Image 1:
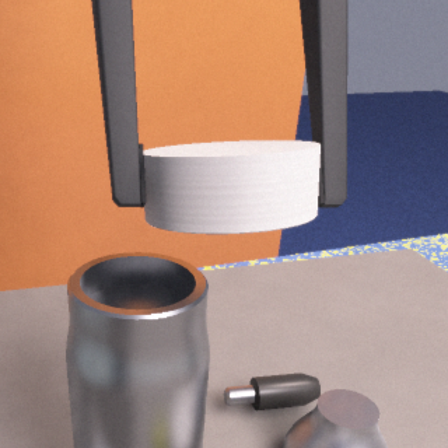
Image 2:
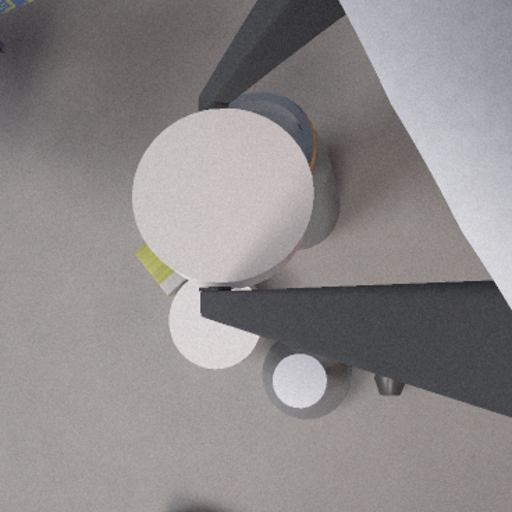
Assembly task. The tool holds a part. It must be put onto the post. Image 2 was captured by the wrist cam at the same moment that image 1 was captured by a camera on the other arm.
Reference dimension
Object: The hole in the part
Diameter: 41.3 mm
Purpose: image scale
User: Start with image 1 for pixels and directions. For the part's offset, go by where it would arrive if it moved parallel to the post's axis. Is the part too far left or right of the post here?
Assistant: right

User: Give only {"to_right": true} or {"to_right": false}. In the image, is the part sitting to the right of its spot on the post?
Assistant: {"to_right": true}

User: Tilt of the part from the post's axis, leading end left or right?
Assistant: Right

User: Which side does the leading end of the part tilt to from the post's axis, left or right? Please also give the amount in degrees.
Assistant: 5° right

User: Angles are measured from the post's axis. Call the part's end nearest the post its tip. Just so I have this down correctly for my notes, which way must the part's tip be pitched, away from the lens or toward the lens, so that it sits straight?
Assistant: Away

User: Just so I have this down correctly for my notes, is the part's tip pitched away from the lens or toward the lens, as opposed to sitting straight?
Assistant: Toward

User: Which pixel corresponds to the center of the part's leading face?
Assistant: (230, 215)

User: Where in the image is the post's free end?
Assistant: (138, 280)

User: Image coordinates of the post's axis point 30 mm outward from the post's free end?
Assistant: (137, 177)

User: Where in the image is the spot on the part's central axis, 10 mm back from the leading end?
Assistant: (229, 177)

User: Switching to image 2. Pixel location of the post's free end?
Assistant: (254, 146)

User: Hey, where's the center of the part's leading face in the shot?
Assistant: (227, 208)

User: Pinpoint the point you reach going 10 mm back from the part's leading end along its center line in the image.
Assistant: (224, 199)

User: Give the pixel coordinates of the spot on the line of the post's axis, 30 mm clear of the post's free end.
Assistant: (229, 113)

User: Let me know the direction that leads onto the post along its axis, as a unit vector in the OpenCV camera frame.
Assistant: [0.33, 0.04, 0.94]

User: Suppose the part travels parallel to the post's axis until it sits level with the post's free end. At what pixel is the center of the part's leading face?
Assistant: (243, 220)

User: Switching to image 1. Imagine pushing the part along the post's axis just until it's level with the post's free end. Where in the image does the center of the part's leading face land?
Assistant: (224, 281)

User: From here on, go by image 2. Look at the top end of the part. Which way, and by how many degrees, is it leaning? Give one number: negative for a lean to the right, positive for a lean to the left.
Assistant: -11°

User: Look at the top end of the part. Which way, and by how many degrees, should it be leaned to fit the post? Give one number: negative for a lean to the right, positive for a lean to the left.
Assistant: +11°

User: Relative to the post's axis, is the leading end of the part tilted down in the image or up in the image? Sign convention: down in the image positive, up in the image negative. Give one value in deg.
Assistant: 3

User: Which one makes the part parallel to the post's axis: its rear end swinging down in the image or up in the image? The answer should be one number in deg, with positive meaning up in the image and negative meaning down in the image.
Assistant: -3
